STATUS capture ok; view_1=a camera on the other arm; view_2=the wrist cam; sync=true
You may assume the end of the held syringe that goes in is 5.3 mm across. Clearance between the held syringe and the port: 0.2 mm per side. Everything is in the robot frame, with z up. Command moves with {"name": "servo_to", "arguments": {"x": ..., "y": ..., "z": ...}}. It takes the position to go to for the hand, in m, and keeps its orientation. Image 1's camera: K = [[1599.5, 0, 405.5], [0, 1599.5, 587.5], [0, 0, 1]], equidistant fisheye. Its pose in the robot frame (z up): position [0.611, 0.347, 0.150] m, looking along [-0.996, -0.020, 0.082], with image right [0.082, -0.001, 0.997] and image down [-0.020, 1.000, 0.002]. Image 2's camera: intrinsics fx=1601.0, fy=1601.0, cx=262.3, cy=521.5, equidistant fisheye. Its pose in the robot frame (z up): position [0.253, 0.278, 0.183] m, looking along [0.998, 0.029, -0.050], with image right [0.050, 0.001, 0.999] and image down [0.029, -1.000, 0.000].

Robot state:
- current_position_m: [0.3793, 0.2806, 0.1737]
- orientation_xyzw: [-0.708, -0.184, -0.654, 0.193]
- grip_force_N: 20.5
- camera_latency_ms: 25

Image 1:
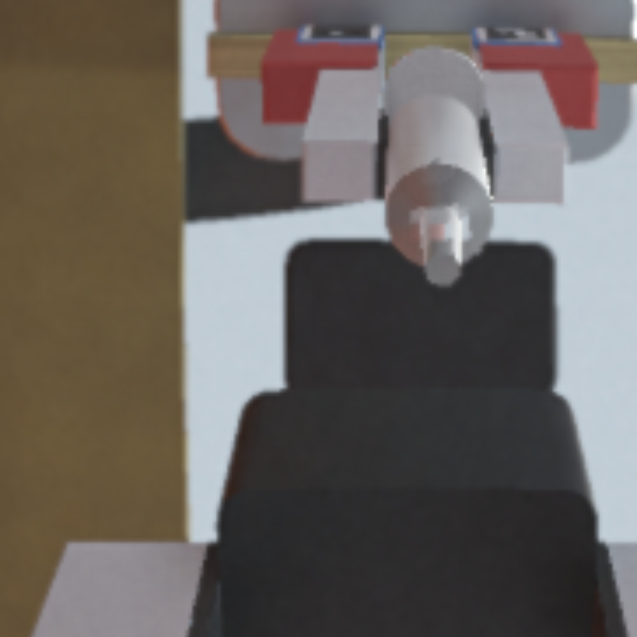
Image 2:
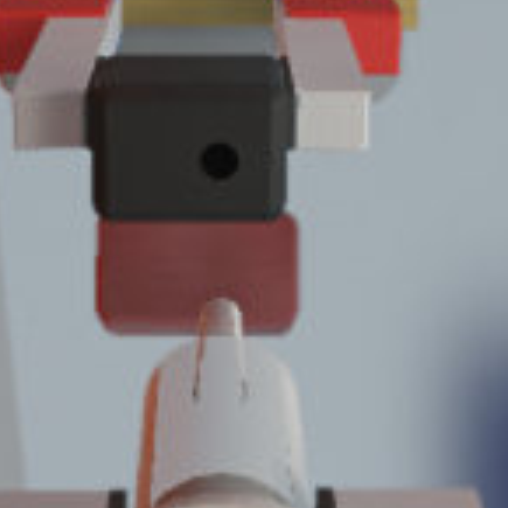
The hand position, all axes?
[0.3793, 0.2806, 0.1737]

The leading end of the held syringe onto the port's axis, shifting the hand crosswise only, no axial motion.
{"name": "servo_to", "arguments": {"x": 0.3793, "y": 0.2806, "z": 0.1737}}

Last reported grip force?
20.5 N
